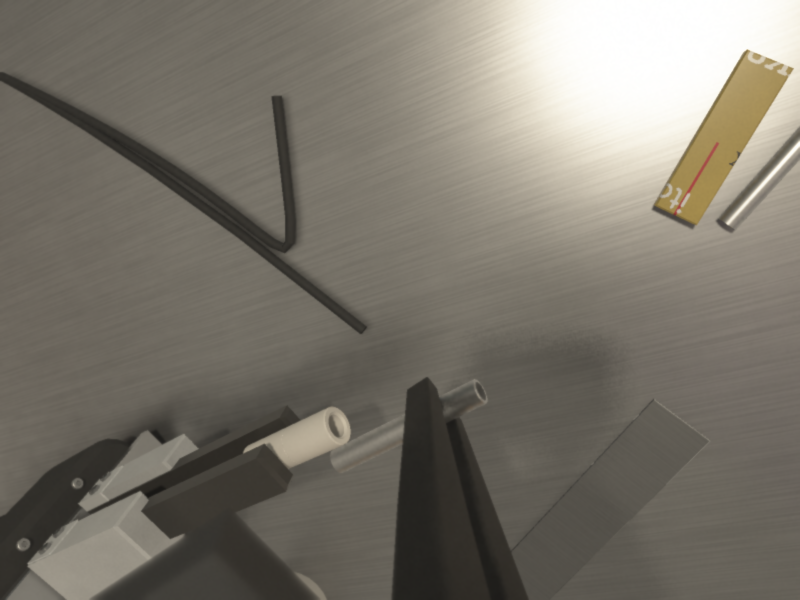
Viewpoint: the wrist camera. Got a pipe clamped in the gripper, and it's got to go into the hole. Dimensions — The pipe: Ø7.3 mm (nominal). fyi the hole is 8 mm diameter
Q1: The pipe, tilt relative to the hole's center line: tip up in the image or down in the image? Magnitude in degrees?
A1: 2.7° down
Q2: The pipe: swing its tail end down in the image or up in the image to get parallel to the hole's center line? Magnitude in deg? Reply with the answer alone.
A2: 2.7° down
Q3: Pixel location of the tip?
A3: (338, 461)
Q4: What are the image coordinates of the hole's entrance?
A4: (337, 425)
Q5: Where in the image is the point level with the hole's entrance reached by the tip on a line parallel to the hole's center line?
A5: (314, 471)
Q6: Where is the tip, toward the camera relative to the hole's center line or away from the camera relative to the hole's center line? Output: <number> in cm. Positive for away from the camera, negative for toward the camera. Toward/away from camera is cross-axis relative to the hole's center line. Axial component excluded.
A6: -2.0
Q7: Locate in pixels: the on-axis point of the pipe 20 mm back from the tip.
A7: (392, 434)
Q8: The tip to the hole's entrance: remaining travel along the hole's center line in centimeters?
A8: 1.0 cm
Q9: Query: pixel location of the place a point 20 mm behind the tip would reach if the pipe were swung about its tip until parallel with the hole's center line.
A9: (390, 439)
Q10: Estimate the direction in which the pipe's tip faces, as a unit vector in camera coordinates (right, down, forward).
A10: [-0.81, 0.47, 0.34]
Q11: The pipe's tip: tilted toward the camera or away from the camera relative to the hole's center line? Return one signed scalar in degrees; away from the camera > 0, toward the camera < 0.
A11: -5.7
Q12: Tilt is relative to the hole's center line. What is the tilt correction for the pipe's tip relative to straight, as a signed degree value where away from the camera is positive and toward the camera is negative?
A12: +5.7°
